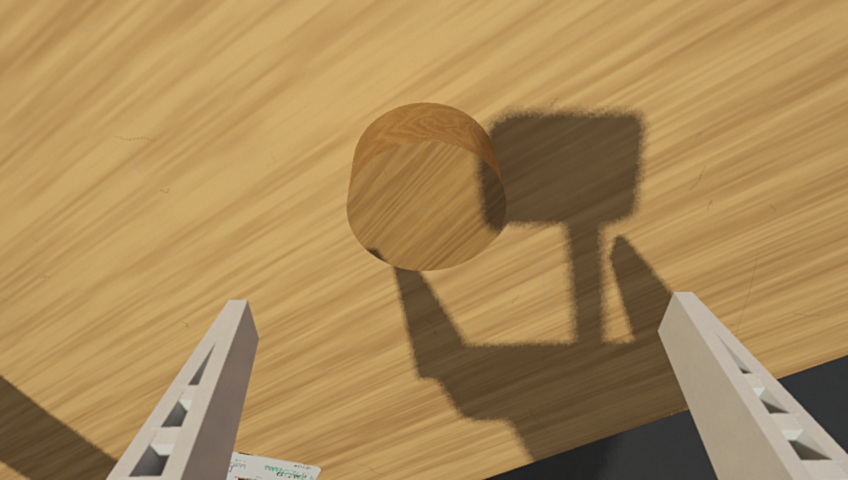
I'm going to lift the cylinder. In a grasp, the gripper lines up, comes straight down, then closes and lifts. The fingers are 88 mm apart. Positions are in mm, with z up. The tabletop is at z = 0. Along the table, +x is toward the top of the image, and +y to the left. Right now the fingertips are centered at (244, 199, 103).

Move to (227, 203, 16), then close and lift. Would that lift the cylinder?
Yes

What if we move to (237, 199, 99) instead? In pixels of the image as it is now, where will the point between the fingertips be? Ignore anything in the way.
(458, 323)

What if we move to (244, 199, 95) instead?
(459, 289)

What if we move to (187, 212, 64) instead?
(408, 345)

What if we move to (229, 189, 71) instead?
(486, 266)

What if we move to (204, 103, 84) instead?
(779, 356)

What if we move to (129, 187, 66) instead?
(471, 441)

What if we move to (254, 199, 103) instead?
(463, 282)
